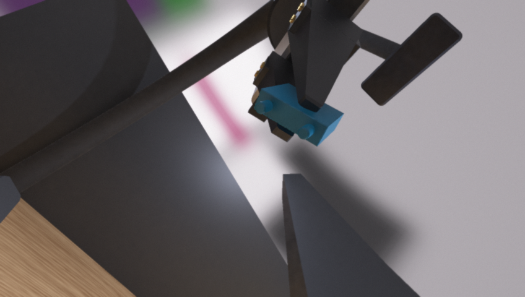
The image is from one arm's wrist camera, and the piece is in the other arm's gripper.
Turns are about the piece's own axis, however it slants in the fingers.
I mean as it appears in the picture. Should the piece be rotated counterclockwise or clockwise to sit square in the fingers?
clockwise
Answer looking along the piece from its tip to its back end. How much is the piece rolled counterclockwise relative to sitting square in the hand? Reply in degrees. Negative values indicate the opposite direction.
17
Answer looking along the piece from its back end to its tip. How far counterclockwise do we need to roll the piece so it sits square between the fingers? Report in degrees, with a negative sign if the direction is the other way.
17
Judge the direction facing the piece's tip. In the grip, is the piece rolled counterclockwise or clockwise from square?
counterclockwise
